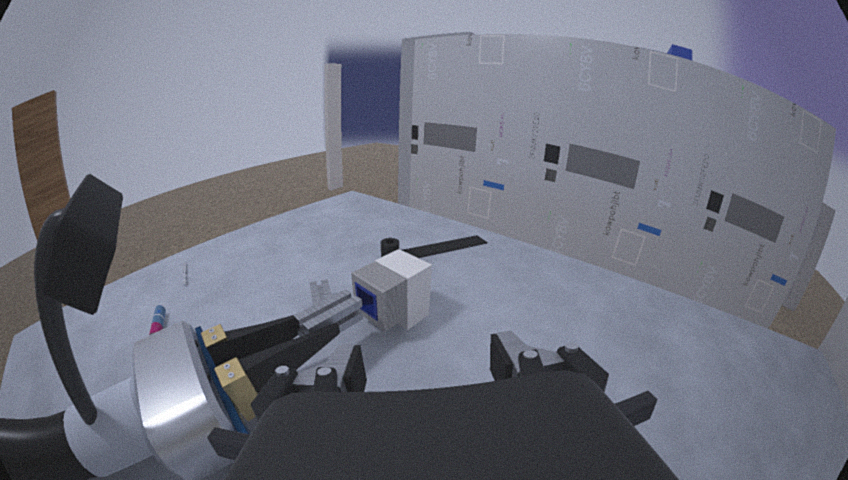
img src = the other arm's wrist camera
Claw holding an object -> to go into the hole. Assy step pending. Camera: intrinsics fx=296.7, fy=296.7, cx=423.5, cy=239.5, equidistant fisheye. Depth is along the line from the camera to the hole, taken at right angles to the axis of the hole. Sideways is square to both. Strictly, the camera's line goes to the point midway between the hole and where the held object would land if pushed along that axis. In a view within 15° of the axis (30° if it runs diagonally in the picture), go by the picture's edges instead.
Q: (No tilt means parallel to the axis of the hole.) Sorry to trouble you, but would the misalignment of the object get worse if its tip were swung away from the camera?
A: Yes
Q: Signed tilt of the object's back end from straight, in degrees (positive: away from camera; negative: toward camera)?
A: -4°
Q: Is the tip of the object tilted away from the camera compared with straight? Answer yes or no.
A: yes
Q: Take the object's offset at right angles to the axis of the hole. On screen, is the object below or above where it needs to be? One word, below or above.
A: above
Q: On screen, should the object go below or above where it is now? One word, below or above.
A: below
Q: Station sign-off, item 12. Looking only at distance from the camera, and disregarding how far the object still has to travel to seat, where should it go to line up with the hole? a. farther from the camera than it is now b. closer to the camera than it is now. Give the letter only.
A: a
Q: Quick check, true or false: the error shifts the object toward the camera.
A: True
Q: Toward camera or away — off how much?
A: 4 mm toward the camera.
